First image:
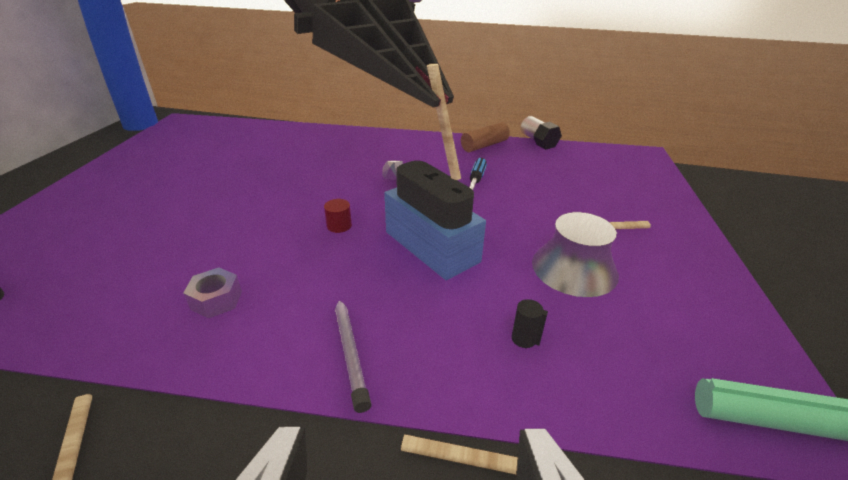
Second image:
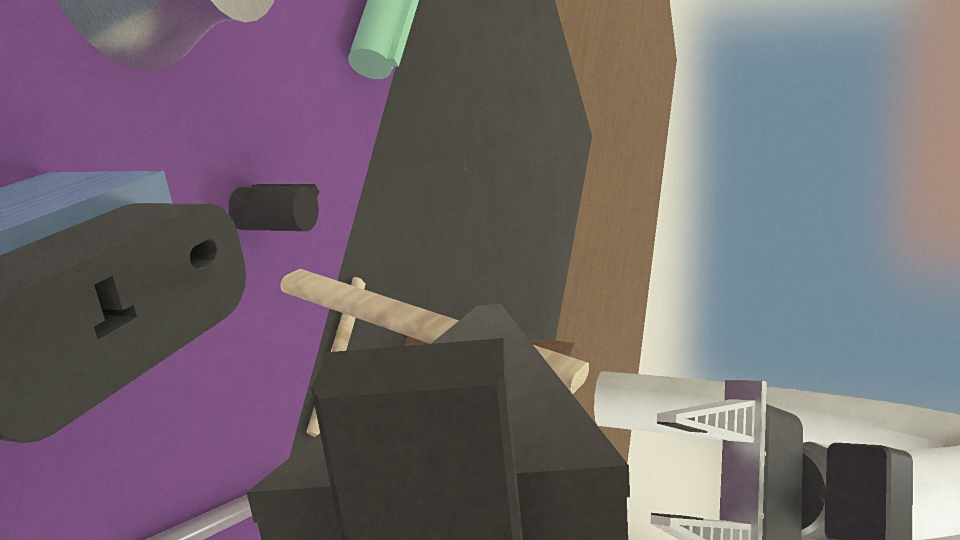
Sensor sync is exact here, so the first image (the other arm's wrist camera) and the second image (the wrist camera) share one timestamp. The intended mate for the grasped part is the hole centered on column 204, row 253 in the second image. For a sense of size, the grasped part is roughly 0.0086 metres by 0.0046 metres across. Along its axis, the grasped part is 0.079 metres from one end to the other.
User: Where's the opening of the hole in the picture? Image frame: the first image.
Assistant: (456, 190)
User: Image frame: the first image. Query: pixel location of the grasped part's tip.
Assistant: (456, 177)
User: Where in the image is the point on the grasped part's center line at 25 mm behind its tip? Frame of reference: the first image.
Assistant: (449, 145)
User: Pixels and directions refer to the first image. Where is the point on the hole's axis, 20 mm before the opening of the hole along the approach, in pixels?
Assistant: (458, 166)
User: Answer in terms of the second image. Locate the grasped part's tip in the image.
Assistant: (293, 280)
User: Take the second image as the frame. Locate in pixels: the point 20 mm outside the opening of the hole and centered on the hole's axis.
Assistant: (273, 256)
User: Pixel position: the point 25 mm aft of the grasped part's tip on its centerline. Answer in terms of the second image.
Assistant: (371, 307)
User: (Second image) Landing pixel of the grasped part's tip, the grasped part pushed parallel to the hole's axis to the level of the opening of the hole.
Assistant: (235, 278)
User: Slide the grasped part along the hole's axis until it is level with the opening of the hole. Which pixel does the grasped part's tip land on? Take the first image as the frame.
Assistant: (454, 198)
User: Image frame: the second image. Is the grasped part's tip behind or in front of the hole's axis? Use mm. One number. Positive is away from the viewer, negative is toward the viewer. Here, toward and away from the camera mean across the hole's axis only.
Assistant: 11.8
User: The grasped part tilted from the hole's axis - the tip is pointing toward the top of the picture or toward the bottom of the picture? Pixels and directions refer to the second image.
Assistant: up
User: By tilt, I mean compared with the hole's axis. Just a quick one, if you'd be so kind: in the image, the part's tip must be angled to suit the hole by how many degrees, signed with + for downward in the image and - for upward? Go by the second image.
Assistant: +12°
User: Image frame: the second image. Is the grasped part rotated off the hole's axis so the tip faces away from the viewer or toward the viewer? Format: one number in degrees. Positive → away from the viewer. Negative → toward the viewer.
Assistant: 8
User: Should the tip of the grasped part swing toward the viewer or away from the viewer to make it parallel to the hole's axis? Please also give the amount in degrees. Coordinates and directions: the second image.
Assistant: 8° toward
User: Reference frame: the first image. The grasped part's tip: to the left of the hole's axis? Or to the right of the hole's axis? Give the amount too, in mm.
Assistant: 1.2 mm left
